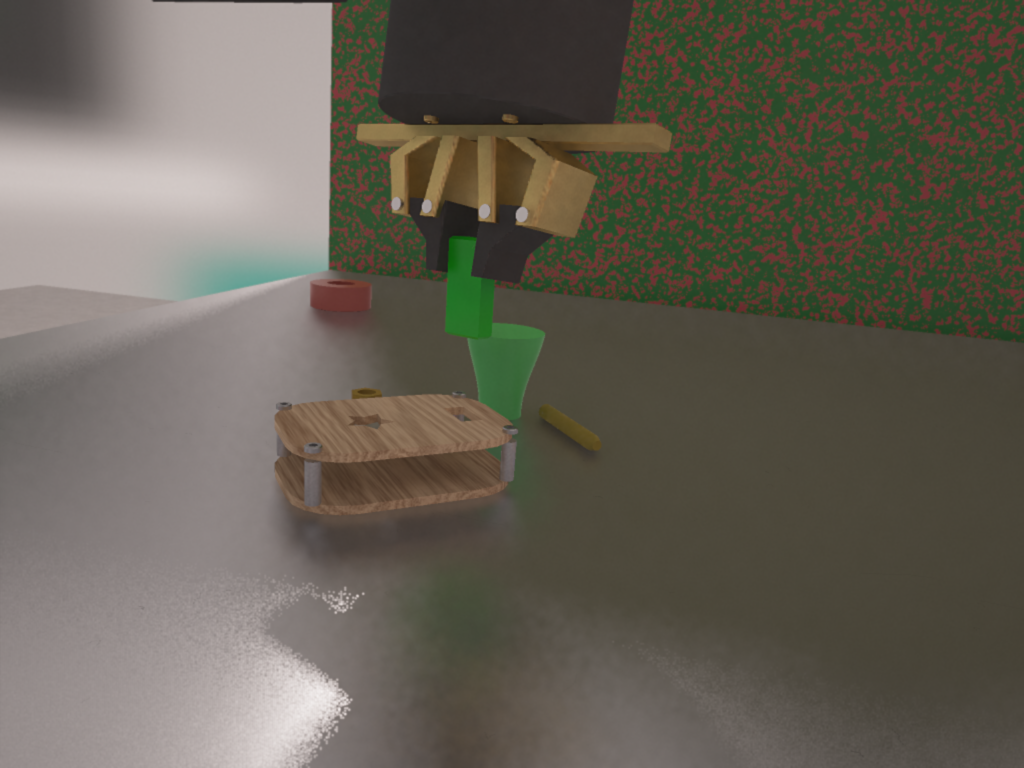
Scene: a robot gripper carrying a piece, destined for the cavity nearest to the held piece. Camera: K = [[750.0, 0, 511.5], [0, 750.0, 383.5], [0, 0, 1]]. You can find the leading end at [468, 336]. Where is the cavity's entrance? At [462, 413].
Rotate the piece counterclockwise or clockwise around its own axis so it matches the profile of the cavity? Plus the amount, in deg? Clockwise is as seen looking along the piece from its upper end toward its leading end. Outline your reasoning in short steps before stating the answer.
Across its leading end, its midline runs from [453, 333] to [482, 339]
Matched to the cavity, that would run from [460, 333] to [476, 339]
So it's rolled about 24° counterclockwise
=> Clockwise, 24°
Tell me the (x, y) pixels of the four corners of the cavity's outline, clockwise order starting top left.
[443, 408], [463, 406], [482, 419], [461, 421]
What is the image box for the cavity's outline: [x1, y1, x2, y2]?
[443, 406, 482, 421]
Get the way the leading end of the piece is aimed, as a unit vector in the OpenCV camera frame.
[-0.06, 0.97, 0.22]
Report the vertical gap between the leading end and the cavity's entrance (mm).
28.8 mm
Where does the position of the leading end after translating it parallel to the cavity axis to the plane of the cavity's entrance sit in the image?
[463, 414]
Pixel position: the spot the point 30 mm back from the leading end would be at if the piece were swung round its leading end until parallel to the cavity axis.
[473, 249]
